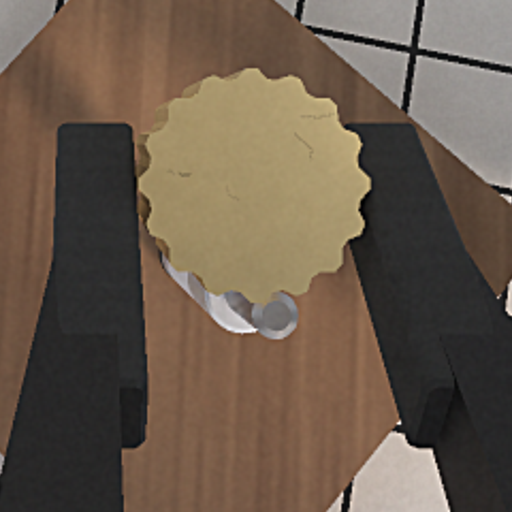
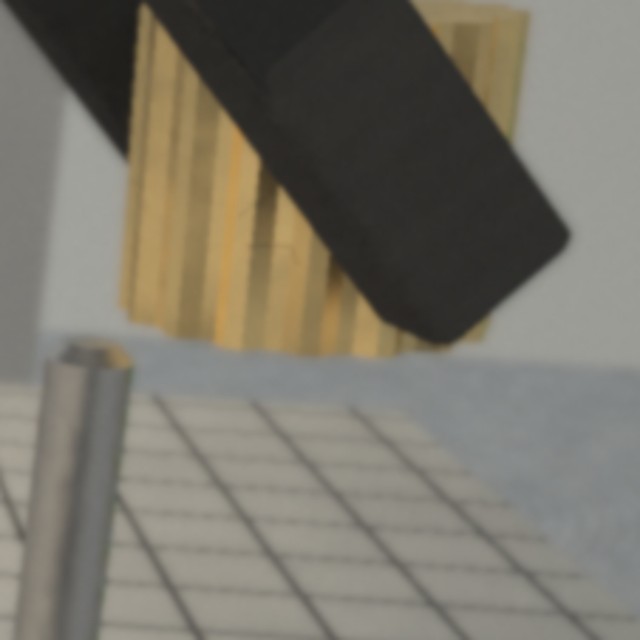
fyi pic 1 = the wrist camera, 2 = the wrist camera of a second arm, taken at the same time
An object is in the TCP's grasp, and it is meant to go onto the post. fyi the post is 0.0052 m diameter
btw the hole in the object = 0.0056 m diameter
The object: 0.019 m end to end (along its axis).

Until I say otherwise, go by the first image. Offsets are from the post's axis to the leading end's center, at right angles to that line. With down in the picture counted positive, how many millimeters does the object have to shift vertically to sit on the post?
15 mm

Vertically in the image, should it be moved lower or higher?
Lower

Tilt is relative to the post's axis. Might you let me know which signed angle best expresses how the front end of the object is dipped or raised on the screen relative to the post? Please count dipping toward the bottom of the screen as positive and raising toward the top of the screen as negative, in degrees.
-3°

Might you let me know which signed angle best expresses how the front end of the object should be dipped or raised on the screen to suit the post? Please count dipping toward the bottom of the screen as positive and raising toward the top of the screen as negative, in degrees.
+3°

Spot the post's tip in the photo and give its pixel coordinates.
(276, 316)

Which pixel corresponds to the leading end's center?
(226, 176)

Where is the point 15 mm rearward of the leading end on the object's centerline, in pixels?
(247, 182)

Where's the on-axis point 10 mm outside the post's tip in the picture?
(294, 328)

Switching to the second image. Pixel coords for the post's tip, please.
(92, 342)

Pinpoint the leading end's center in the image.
(299, 316)

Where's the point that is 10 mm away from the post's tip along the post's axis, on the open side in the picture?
(112, 174)

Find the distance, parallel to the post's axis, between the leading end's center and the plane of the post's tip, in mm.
1 mm

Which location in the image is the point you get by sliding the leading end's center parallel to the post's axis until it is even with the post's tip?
(297, 327)

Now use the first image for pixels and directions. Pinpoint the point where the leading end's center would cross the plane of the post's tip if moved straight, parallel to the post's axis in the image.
(226, 176)
